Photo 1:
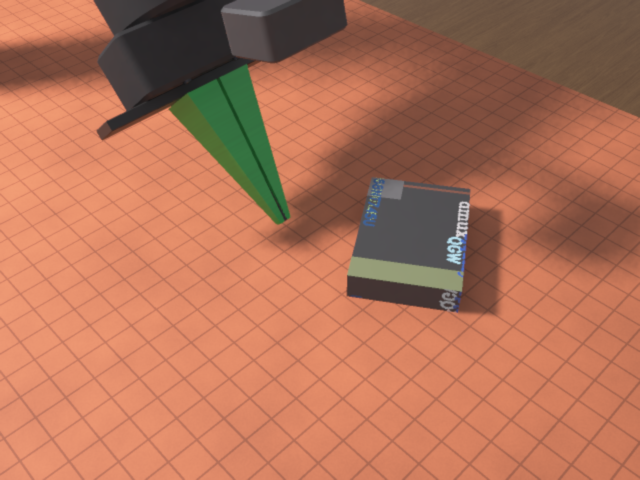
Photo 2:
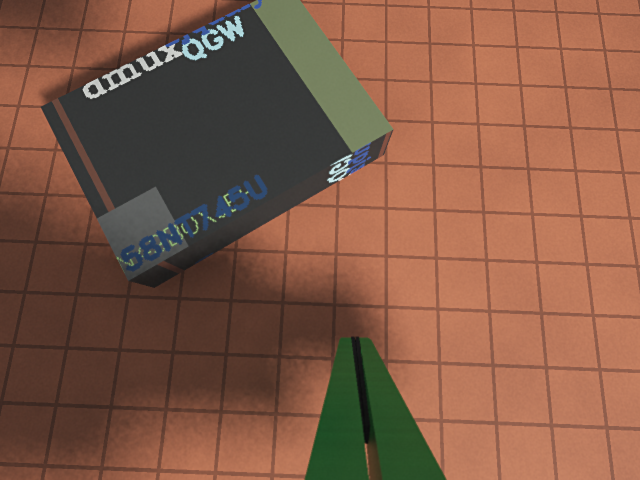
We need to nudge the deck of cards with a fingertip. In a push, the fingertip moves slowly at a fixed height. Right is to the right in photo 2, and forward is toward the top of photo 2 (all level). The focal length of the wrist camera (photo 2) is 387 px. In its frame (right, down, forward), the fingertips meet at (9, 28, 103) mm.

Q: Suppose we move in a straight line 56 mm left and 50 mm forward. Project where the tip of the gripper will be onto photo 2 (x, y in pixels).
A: (162, 168)

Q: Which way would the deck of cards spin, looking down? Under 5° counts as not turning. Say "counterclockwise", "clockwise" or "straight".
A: clockwise
